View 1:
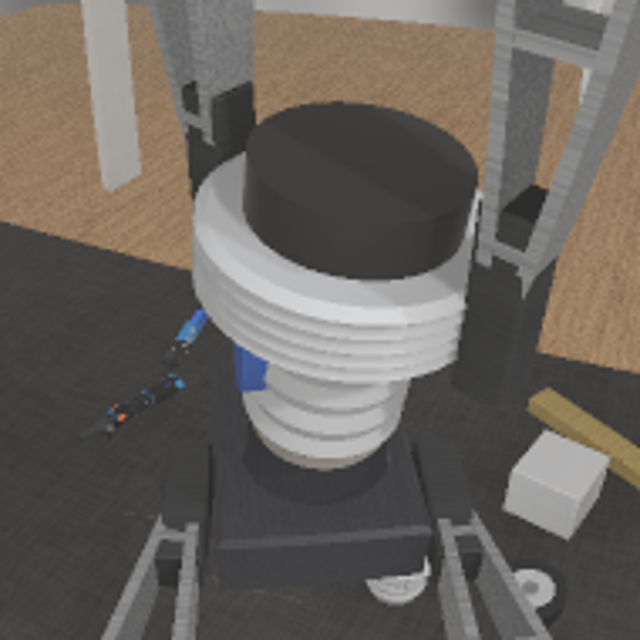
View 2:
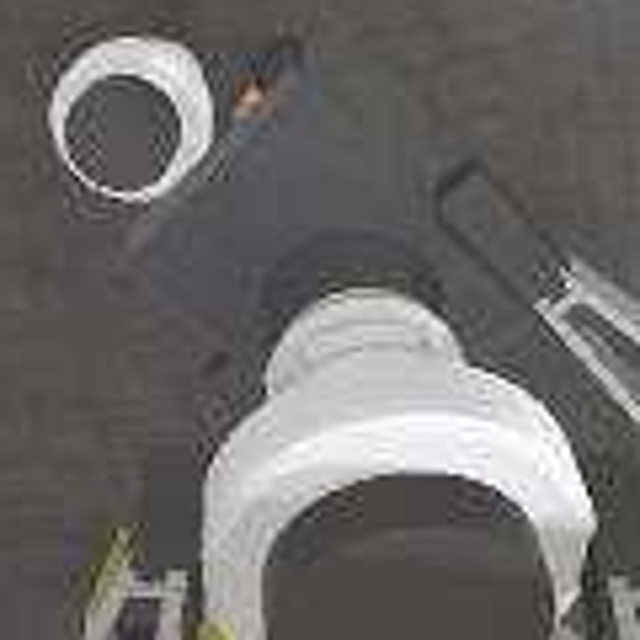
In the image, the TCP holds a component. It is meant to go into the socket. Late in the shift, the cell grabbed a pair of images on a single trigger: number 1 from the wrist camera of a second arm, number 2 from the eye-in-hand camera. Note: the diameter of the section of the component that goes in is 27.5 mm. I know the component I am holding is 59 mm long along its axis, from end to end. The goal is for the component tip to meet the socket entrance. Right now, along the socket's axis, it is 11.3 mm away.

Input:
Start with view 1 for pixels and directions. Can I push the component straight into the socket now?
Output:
No. Swing the component's rear end 4° left and 4° farther from the camera, pivoting on its tip. Shift the component 2.2 mm farther from the camera. Then push it straight in.
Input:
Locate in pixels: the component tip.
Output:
(319, 416)
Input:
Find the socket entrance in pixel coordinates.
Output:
(315, 446)
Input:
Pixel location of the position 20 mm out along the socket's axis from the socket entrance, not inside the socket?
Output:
(320, 377)
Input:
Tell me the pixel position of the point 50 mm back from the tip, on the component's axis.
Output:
(355, 207)
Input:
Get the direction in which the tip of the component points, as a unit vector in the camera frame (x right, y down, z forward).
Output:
[-0.07, 0.83, 0.56]
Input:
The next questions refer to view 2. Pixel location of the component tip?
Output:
(361, 357)
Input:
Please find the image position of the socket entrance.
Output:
(352, 311)
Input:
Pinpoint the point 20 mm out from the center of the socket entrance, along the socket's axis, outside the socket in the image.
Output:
(351, 381)
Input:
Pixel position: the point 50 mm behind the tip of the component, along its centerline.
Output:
(402, 578)
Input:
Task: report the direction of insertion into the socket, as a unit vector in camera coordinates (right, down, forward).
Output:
[0.03, -0.35, 0.94]
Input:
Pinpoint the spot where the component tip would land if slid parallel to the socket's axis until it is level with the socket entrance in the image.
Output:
(361, 319)
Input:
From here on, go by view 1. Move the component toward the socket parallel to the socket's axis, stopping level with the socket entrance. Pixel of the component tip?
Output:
(316, 454)
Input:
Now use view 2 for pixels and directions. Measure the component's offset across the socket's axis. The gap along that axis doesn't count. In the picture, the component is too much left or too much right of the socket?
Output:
Too much right
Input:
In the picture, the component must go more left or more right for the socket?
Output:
More left
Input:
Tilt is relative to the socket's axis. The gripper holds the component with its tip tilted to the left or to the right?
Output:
The tip is tilted to the left.
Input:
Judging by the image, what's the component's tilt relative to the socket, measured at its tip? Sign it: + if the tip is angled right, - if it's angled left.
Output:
-6°
